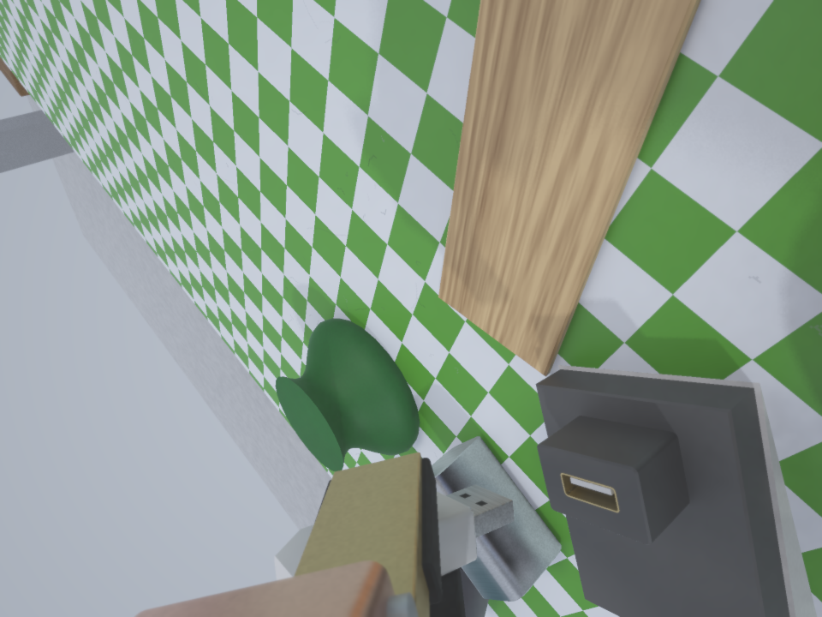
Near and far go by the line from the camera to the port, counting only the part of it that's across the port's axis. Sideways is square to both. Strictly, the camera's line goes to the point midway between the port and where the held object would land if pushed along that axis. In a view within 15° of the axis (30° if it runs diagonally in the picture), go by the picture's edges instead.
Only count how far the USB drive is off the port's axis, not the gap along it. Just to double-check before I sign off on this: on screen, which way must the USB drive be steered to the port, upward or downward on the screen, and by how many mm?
Downward, 9.7 mm
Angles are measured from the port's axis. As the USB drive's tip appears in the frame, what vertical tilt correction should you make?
Tip tilted up
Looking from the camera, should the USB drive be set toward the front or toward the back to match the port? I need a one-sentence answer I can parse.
It should be set toward the front.
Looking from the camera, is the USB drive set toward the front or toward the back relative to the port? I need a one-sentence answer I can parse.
It is set toward the back.
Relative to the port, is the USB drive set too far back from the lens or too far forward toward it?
Too far back from the lens, 11.7 mm.
